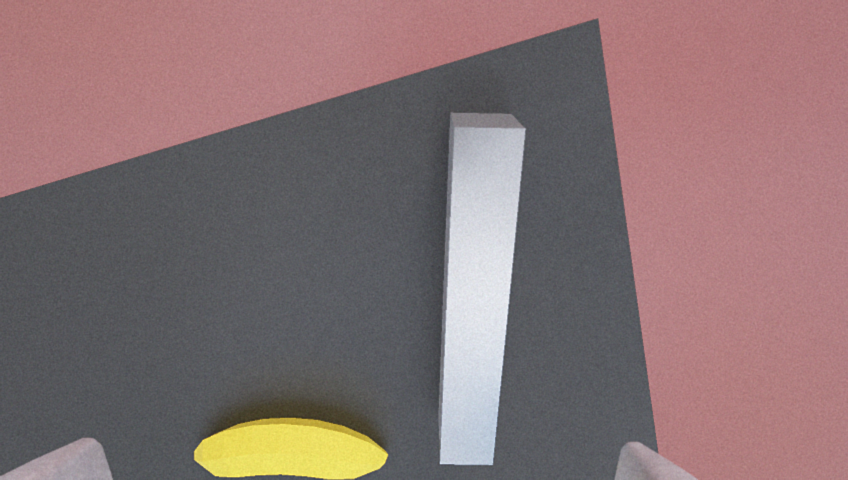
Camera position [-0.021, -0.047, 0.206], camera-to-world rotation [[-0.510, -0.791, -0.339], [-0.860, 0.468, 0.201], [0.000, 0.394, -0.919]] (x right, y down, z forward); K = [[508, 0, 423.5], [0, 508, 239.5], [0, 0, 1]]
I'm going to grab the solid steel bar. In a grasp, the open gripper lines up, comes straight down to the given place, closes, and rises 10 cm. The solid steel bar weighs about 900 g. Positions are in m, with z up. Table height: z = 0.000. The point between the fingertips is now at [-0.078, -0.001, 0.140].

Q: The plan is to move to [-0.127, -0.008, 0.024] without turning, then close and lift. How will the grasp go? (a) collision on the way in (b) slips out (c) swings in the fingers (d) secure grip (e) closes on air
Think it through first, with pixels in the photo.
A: Open fingertips: [366, 311] and [579, 313]
Their height above the table: 0.024 m
Way in: clear.
The fingers overlap it by 0.007 m from their tips.
Width at the pads: 0.023 m
Once gripped, the pads press on it head-on.
Weight: about 900 g
Center of mass: [473, 301], 0.001 m horizontally from the middle of where it's gripped
The pads can hold that.
Answer: d

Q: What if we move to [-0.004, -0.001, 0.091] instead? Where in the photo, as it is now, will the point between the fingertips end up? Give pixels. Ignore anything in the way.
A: [200, 65]

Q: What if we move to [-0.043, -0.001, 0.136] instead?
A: [246, 308]

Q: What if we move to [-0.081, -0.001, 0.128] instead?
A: [379, 433]

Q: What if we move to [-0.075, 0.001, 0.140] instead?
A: [344, 464]

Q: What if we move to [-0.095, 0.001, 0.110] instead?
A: [409, 418]

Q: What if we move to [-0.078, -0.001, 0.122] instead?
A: [372, 398]

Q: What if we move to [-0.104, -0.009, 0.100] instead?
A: [460, 397]
